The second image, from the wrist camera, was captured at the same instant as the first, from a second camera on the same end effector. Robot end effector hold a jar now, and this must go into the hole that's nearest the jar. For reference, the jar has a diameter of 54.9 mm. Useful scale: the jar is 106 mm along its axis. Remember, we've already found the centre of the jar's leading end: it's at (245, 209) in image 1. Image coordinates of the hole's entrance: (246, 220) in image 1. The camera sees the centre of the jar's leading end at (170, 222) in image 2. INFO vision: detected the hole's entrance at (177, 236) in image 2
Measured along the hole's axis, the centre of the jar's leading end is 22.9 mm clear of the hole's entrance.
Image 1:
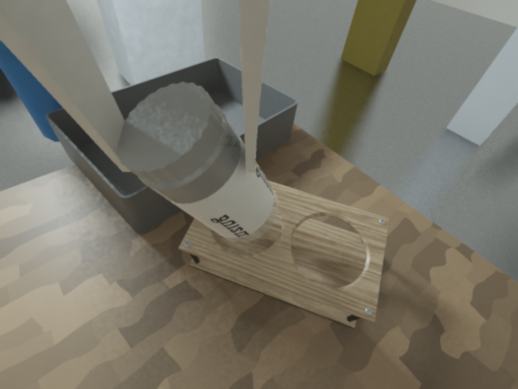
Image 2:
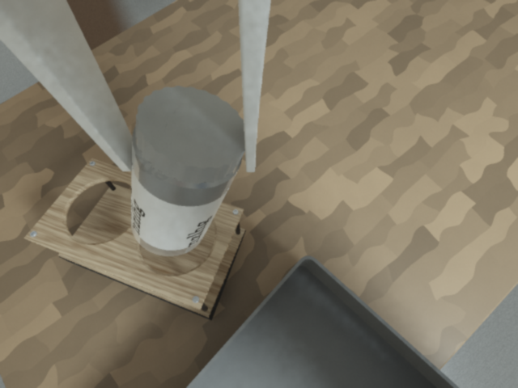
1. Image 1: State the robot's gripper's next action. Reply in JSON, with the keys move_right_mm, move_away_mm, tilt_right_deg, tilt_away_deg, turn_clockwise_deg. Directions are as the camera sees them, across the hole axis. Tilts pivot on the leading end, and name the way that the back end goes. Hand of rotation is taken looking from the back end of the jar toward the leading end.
{"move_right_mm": 0.0, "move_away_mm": 1.7, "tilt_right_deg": 21, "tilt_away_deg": 2, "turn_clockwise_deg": 0}
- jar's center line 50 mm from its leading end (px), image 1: (216, 180)
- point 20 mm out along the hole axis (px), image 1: (245, 209)
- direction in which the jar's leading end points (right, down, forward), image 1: [0.33, 0.43, 0.84]
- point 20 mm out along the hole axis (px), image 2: (171, 226)
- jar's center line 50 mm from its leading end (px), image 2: (179, 188)
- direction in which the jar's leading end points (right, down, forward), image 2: [-0.36, 0.52, 0.77]
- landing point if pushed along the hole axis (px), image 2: (177, 234)
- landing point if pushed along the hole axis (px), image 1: (246, 221)
